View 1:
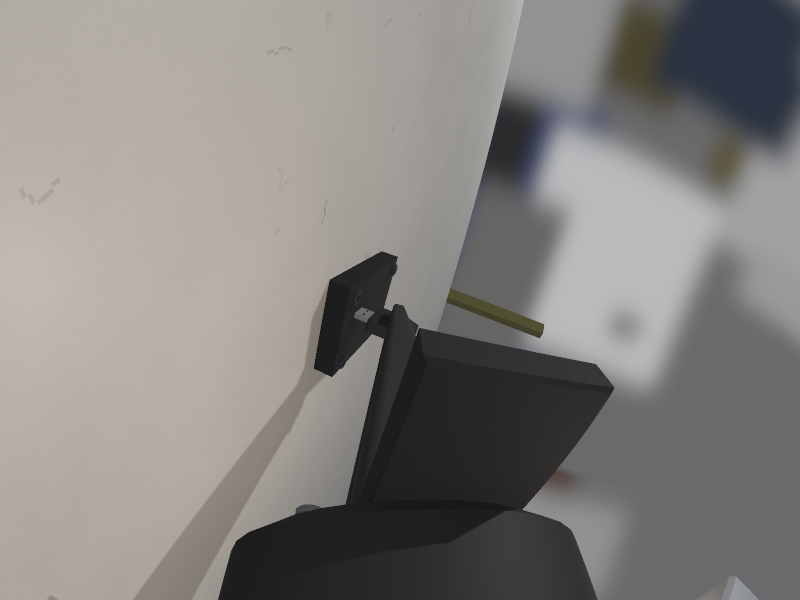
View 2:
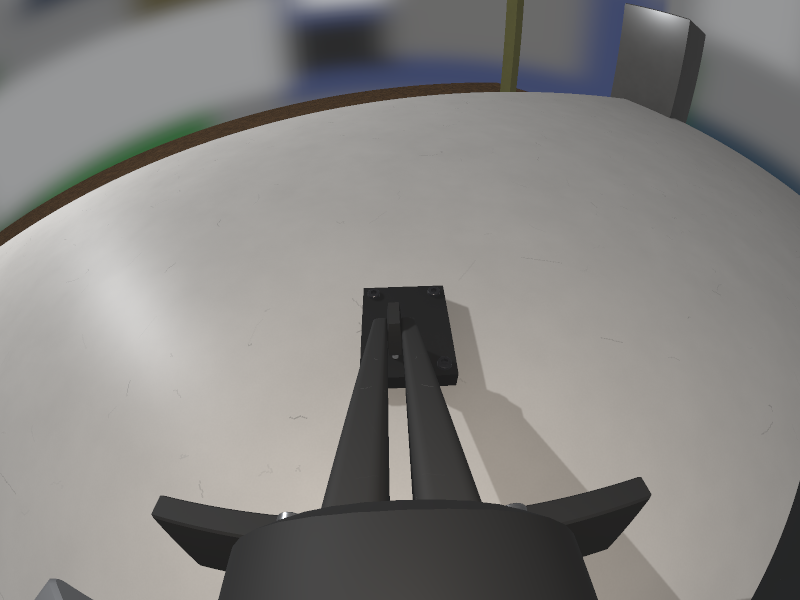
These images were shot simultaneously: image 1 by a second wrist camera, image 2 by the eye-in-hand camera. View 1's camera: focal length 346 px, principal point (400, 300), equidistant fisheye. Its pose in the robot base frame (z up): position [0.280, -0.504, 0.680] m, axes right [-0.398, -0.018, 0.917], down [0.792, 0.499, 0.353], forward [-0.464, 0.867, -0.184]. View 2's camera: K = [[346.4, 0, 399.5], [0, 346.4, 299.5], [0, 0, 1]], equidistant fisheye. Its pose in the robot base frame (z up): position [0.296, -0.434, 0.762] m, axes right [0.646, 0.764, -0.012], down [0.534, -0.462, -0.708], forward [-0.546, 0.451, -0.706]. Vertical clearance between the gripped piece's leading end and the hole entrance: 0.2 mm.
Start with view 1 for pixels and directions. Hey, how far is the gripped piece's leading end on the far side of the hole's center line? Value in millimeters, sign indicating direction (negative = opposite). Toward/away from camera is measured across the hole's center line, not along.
0.0
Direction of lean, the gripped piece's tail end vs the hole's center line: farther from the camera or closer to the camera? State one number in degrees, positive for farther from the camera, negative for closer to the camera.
0
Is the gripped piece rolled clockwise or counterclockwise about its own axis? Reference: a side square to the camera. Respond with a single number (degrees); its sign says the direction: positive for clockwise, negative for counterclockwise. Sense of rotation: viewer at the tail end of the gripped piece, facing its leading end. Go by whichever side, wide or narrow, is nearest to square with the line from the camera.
-28
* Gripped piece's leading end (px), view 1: (357, 312)
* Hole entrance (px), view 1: (357, 312)
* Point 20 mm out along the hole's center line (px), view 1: (401, 330)
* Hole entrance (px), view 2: (395, 351)
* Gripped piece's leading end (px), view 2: (395, 351)
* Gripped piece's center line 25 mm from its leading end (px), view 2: (393, 312)
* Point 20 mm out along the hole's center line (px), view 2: (394, 321)
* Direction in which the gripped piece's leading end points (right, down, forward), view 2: [0.01, 0.71, 0.71]
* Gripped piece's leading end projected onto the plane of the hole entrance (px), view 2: (395, 351)
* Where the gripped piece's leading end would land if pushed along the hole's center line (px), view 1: (357, 312)
